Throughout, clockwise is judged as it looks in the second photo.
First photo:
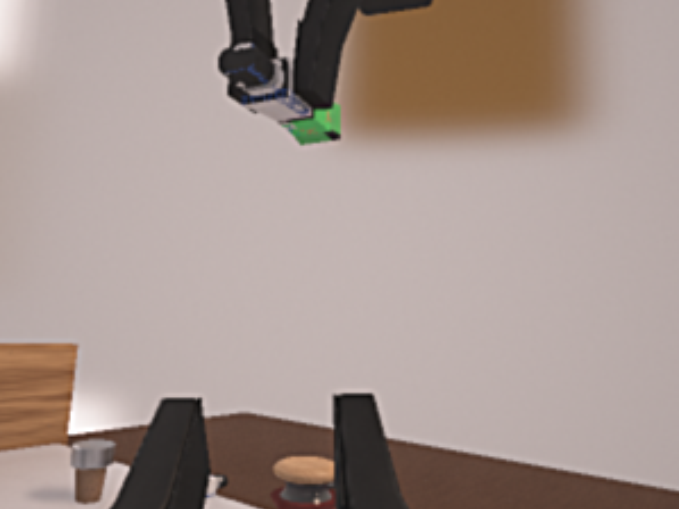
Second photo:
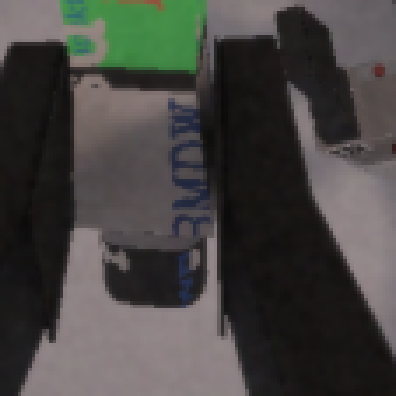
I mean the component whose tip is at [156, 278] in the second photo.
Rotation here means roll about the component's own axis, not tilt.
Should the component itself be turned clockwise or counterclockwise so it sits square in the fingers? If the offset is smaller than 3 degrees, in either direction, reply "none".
Counterclockwise
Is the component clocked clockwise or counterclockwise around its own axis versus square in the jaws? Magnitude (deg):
6 degrees clockwise
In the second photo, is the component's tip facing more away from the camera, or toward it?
Away
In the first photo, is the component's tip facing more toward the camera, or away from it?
Toward
